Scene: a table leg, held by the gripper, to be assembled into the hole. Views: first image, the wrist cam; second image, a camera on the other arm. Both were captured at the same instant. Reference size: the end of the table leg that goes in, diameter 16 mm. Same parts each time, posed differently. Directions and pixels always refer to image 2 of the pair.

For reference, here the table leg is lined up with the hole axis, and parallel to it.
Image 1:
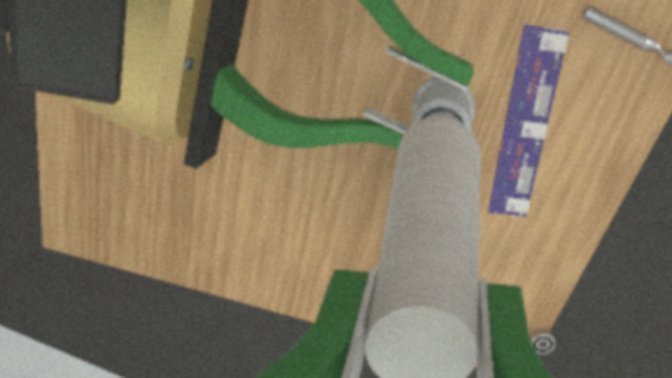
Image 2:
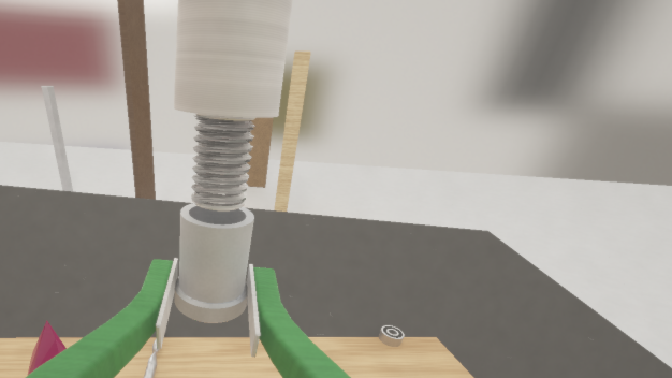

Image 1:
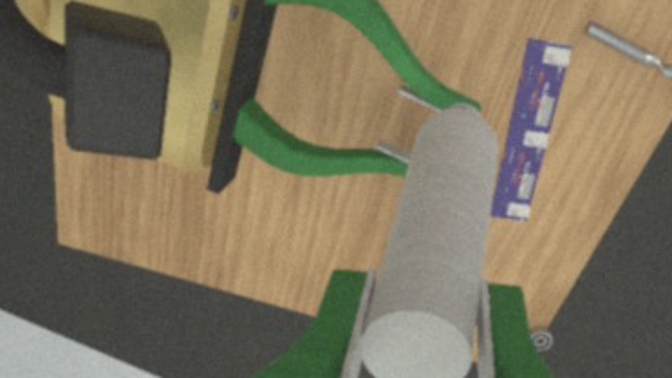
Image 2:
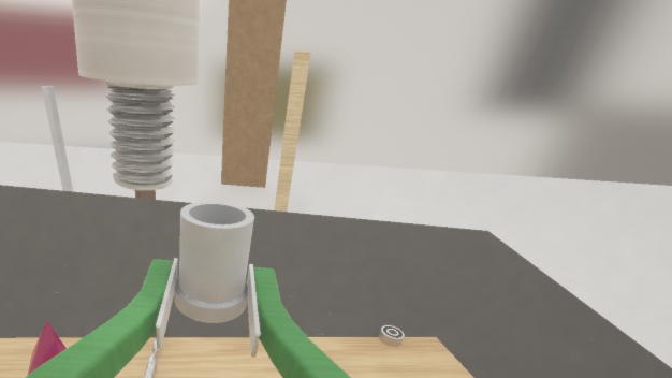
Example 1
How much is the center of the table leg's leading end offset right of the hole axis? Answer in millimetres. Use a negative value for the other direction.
-20.6
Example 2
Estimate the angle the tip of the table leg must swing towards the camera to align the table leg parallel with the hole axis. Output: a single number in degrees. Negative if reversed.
+4
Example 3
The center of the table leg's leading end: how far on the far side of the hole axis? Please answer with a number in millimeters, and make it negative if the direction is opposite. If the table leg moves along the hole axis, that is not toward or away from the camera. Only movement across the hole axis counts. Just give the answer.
-2.7
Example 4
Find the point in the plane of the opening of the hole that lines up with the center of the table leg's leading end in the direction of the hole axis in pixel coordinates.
(145, 214)
